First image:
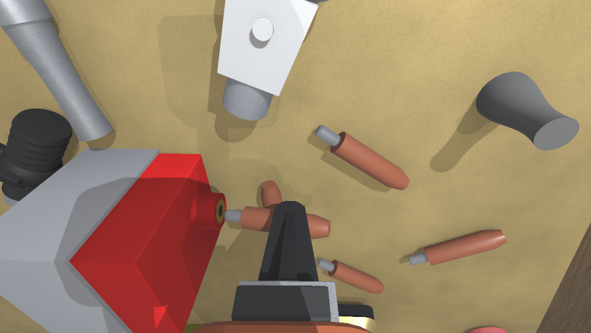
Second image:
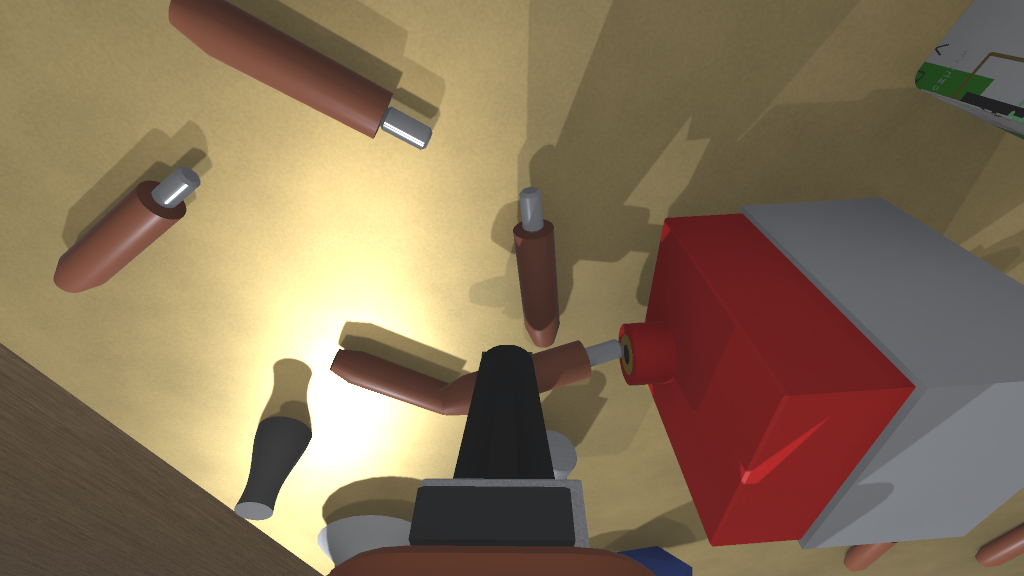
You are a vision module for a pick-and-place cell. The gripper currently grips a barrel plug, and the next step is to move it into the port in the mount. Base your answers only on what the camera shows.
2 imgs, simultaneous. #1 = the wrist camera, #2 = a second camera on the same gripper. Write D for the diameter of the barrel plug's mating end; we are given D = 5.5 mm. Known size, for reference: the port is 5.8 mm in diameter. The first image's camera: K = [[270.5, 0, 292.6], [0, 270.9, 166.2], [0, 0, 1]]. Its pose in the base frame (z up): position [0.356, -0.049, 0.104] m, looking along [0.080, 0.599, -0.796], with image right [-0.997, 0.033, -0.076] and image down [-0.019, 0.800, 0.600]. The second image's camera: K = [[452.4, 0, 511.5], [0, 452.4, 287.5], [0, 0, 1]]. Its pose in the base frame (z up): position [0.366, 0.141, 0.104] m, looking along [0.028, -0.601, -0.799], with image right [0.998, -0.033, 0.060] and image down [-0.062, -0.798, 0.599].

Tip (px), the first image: (226, 214)
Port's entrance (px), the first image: (220, 210)
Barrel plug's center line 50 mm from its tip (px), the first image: (325, 228)
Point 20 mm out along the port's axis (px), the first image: (260, 212)
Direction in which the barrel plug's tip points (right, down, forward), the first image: [-0.95, -0.07, 0.31]
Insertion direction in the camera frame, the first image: [-1.00, -0.02, 0.08]
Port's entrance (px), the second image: (626, 354)
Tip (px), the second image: (619, 347)
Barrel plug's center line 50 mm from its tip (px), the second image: (448, 400)
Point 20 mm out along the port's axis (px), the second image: (557, 359)
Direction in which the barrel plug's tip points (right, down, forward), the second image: [0.95, -0.27, 0.14]
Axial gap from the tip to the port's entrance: 2 mm
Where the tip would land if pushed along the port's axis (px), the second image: (627, 346)
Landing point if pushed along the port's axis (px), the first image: (221, 214)
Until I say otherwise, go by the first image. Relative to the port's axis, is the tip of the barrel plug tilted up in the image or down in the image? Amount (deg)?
Up, 5°
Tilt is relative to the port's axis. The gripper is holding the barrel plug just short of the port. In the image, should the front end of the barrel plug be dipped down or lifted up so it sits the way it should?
down
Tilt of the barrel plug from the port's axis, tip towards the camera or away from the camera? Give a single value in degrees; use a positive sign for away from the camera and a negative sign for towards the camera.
13
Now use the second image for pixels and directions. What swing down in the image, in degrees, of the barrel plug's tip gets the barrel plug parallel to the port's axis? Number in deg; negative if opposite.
13
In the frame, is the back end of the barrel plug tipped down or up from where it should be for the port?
down
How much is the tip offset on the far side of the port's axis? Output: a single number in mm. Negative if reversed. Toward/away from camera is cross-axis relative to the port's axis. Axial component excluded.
-2
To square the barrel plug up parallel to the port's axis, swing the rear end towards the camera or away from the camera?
Away
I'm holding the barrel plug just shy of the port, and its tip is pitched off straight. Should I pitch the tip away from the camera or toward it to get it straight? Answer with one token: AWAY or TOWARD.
TOWARD
